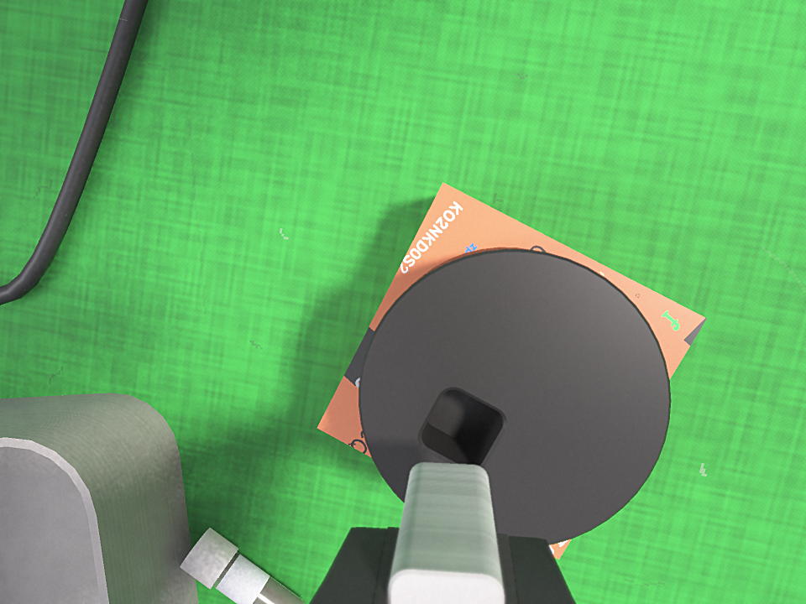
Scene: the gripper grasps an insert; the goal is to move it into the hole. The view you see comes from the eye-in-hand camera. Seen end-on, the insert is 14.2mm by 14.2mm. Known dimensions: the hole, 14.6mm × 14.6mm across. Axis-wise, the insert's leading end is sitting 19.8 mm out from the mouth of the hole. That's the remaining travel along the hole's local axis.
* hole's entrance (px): (462,430)
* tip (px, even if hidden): (448,500)
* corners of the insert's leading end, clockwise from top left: (412,463), (486,466), (483,536), (410,532)
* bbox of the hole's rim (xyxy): [416, 385, 508, 475]
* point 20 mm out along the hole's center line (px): (461,468)
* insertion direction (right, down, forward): [0.11, -0.11, 0.99]
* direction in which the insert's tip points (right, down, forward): [0.09, -0.12, 0.99]
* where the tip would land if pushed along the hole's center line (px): (450,458)
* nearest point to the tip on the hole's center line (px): (461,467)
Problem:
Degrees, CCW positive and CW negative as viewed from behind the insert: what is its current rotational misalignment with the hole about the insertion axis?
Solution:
26°
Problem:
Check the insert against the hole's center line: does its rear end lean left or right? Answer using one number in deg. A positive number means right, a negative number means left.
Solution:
+1
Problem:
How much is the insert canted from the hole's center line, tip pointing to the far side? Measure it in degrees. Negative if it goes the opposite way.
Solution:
-1
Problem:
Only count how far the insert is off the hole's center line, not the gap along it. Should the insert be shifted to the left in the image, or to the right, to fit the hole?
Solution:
It should be shifted to the right.
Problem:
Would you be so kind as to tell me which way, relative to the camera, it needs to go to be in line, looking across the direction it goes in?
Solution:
Toward the camera
